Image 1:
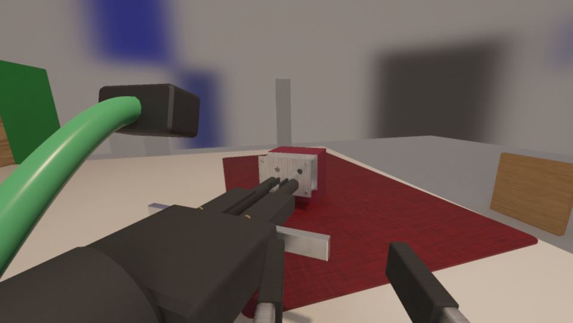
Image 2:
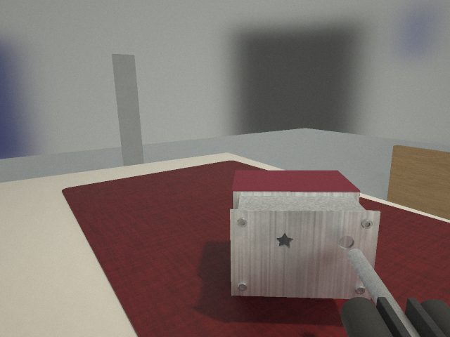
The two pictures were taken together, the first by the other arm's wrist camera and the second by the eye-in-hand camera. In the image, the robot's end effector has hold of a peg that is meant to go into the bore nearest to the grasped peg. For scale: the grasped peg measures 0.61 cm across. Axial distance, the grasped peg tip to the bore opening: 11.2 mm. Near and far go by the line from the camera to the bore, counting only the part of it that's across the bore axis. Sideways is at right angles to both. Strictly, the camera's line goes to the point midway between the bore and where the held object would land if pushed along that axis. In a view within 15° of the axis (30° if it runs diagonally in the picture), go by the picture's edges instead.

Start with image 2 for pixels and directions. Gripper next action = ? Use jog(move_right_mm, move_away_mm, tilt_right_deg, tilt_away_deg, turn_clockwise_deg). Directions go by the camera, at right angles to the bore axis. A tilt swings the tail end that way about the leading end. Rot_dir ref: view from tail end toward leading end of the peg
jog(0.0, 0.1, 0, 0, 0)
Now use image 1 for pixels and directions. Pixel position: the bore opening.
(299, 171)
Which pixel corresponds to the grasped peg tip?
(296, 174)
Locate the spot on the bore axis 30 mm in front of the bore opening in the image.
(289, 179)
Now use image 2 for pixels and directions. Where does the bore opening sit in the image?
(346, 242)
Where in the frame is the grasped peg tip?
(354, 255)
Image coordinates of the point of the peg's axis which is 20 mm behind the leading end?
(373, 284)
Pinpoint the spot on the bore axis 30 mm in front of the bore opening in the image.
(372, 282)
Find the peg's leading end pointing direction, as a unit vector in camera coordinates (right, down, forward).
[0.07, -0.25, 0.97]
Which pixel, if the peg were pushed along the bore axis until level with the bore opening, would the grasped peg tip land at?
(346, 242)
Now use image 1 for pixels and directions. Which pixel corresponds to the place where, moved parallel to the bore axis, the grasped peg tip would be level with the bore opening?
(299, 171)
